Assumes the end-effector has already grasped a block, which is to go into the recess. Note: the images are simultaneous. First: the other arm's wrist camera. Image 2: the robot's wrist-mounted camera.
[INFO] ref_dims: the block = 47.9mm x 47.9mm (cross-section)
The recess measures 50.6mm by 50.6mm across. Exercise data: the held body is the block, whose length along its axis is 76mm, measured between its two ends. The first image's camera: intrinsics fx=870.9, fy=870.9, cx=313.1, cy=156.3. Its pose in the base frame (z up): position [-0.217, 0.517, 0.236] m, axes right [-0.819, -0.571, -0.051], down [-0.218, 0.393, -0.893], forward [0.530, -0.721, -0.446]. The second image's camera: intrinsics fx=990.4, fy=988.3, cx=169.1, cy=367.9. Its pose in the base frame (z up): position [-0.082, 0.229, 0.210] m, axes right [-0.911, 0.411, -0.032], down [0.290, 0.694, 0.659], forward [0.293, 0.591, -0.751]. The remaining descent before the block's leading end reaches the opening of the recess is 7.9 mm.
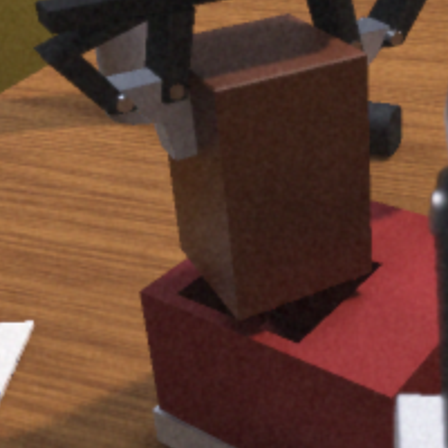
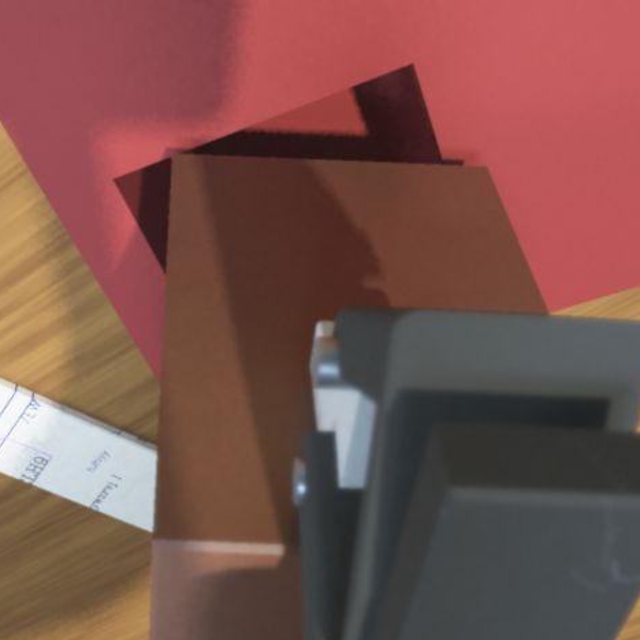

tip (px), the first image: (273, 261)
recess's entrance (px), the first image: (281, 278)
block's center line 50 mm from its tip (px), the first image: (262, 126)
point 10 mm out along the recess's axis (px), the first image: (279, 254)
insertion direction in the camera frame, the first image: [0.05, 0.89, 0.45]
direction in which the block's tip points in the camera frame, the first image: [0.05, 0.89, 0.45]
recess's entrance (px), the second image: (308, 246)
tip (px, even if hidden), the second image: (309, 284)
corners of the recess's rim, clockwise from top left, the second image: (112, 179), (413, 62), (487, 308), (227, 387)
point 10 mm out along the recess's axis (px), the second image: (312, 280)
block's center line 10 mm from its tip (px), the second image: (314, 321)
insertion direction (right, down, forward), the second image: [0.03, -0.66, 0.75]
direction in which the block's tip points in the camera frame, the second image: [0.03, -0.66, 0.75]
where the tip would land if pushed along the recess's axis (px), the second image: (306, 257)
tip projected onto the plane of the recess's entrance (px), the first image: (275, 280)

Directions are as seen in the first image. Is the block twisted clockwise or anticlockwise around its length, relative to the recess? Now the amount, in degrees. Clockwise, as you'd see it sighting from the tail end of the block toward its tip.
clockwise, 26°

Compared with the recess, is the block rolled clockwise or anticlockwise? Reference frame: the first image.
clockwise

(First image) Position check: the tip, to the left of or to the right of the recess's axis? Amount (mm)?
left, 2.2 mm

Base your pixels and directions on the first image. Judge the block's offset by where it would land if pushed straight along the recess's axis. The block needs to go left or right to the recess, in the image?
Right

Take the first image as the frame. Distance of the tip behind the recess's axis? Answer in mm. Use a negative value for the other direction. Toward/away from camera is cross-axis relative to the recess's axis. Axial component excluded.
-1.0
